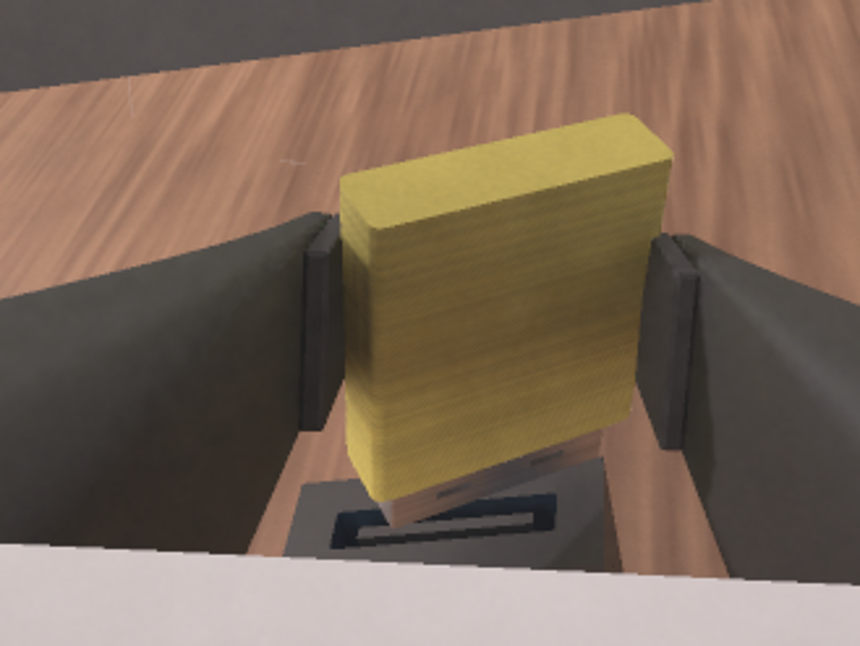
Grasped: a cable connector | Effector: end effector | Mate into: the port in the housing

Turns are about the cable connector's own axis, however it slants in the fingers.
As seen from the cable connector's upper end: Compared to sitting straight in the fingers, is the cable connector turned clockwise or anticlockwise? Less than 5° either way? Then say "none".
anticlockwise

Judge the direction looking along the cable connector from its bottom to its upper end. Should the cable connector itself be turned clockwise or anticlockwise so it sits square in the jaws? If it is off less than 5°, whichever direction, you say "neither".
anticlockwise
